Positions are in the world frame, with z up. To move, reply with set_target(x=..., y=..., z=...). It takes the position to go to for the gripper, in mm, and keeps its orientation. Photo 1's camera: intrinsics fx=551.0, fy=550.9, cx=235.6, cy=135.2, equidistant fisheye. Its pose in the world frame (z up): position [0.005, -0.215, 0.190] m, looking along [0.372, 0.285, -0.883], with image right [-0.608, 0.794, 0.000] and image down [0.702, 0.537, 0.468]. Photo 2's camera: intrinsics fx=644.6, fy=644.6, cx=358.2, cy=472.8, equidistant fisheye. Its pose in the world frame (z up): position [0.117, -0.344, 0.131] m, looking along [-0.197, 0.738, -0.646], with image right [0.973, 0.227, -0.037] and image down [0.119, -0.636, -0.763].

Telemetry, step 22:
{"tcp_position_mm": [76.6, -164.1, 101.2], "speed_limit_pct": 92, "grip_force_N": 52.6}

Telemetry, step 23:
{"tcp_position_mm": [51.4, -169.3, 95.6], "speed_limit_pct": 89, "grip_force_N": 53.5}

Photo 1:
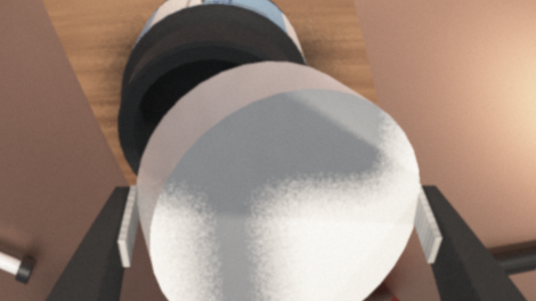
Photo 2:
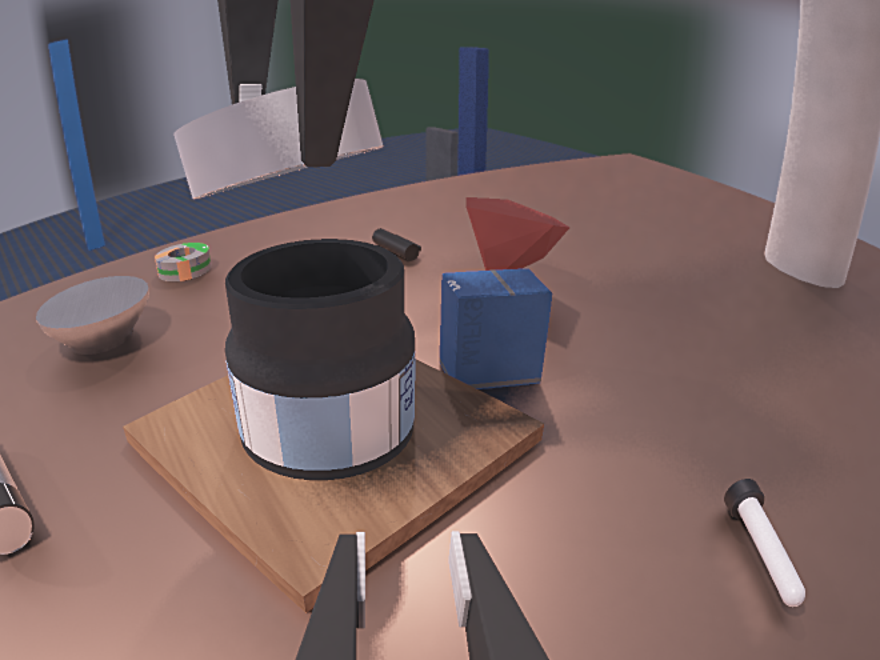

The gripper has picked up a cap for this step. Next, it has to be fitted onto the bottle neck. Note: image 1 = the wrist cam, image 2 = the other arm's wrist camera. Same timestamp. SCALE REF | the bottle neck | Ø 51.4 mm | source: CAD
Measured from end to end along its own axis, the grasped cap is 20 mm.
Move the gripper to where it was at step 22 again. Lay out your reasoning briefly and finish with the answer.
Now at [51.4, -169.3, 95.6]
Move by [25.2, 5.2, 5.6]
x: 51.4 + 25.2 = 76.6
y: -169.3 + 5.2 = -164.1
z: 95.6 + 5.6 = 101.2
=> set_target(x=76.6, y=-164.1, z=101.2)
